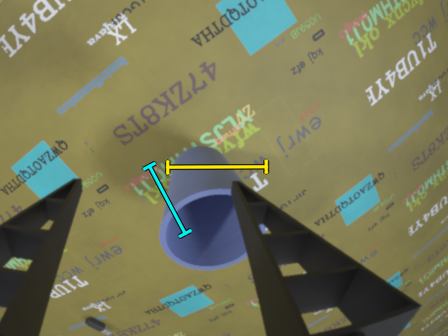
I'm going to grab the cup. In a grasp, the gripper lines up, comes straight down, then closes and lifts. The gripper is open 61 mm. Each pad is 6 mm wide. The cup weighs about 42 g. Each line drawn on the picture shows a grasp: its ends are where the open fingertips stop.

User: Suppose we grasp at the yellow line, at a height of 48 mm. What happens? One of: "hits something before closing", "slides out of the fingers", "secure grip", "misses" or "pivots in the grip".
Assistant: slides out of the fingers
